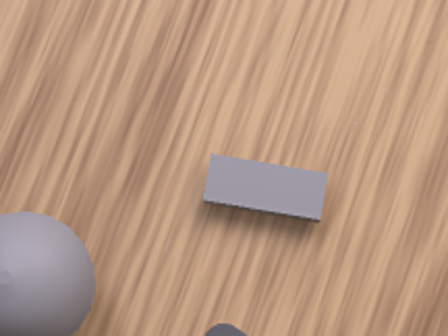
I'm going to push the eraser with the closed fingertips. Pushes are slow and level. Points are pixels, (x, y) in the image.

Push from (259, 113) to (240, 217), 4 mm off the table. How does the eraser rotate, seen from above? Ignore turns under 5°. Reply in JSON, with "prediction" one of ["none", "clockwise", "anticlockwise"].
{"prediction": "anticlockwise"}
